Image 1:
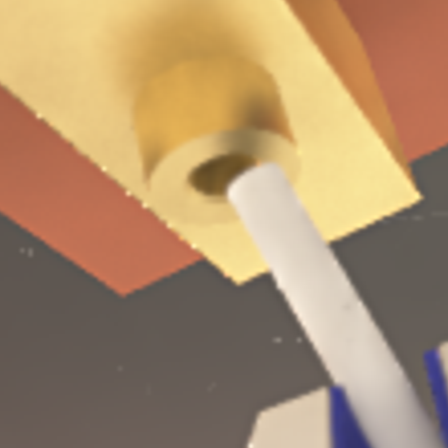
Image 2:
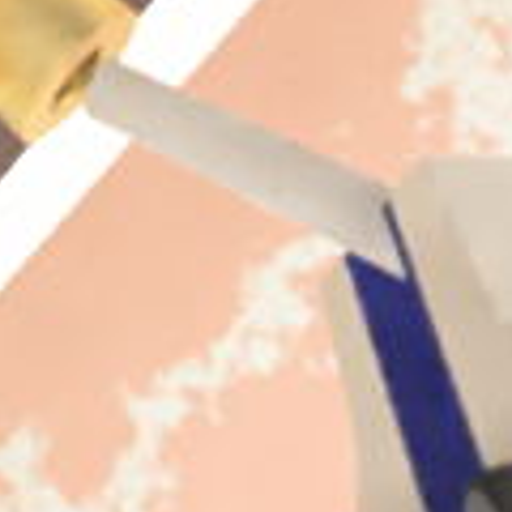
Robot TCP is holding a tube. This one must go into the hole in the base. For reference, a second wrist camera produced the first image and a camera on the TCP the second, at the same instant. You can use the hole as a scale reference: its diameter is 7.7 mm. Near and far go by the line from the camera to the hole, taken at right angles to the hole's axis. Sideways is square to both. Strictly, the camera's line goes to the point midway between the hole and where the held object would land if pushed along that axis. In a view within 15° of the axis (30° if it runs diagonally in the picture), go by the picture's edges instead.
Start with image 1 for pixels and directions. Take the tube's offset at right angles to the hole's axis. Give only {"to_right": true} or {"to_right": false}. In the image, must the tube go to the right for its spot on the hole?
{"to_right": false}
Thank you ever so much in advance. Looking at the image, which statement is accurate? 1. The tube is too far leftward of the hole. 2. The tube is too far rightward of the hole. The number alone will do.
2
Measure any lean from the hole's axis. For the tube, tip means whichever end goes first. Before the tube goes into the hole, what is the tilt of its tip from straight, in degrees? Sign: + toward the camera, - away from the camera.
+11°
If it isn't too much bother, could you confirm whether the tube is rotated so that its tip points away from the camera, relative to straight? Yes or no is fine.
No
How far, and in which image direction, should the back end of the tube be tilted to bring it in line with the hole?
13° to the left
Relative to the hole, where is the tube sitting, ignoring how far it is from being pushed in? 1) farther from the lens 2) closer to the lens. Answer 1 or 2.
2
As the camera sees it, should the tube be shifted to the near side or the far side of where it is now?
the far side
